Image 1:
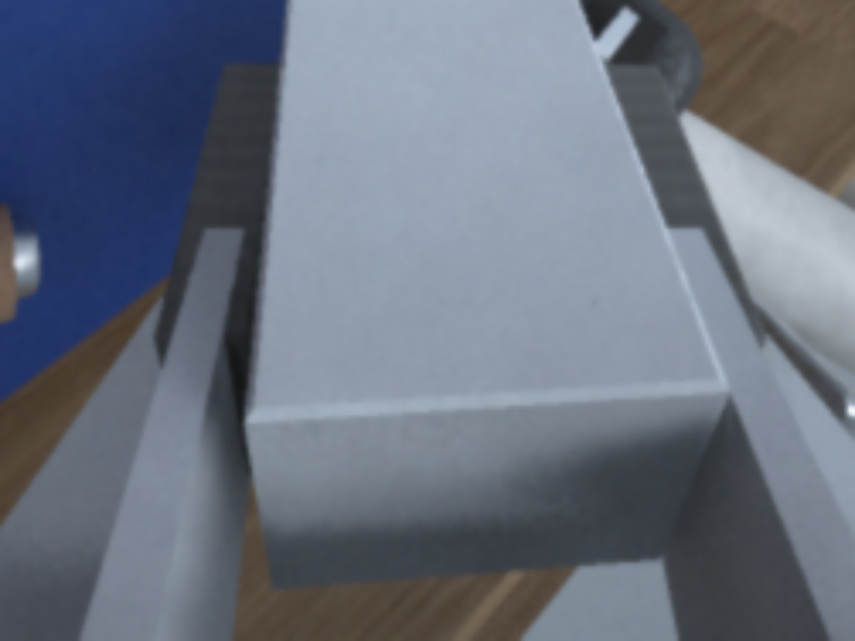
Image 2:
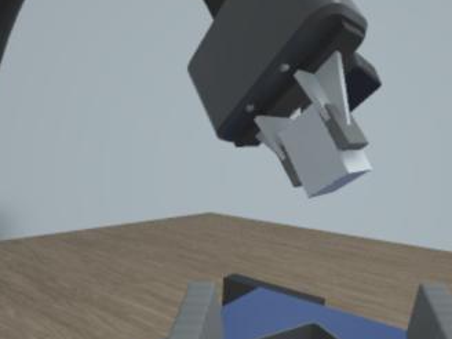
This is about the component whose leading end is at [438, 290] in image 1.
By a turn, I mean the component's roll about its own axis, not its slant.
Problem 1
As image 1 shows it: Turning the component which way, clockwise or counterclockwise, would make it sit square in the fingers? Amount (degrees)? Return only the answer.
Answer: clockwise, 3°

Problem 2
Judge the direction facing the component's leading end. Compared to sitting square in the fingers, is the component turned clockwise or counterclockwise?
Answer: clockwise

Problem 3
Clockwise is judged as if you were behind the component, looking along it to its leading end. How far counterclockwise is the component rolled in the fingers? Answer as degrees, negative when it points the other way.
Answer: 3

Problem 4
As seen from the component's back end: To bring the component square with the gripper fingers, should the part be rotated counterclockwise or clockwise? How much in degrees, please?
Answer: clockwise, 3°

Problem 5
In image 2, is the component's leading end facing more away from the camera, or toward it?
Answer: toward

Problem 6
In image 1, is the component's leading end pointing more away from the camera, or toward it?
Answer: away
